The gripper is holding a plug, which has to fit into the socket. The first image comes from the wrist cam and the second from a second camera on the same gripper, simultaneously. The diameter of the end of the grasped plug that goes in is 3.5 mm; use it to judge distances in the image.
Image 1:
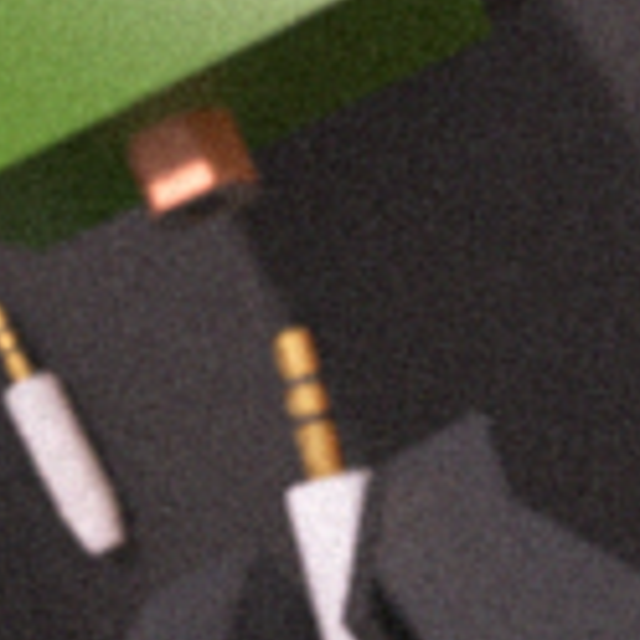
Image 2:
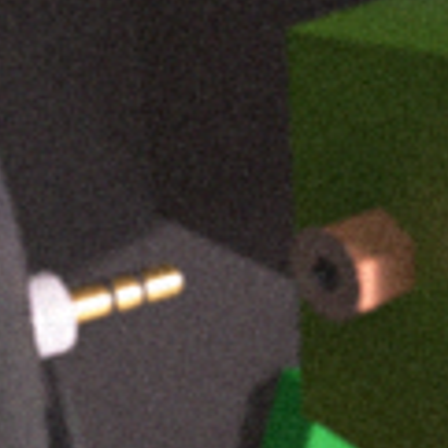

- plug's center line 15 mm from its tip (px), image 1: [332, 493]
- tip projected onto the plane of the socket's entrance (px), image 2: [261, 243]
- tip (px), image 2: [173, 277]

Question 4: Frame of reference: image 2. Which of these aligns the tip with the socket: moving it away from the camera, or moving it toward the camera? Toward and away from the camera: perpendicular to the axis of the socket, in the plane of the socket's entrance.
toward

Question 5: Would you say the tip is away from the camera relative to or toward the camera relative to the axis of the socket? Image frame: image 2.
away
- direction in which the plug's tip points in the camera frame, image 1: [-0.26, -0.96, 0.06]

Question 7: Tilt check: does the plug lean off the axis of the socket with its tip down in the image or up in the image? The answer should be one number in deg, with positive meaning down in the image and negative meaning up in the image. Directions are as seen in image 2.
5

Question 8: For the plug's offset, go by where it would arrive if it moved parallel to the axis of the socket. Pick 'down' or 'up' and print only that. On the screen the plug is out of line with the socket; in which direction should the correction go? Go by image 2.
down
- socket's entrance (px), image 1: [207, 206]
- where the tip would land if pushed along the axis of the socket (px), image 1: [245, 222]
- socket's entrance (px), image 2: [325, 274]
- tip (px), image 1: [290, 332]
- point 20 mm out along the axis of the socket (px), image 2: [146, 346]
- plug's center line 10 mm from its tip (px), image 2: [88, 301]
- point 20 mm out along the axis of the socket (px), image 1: [297, 427]
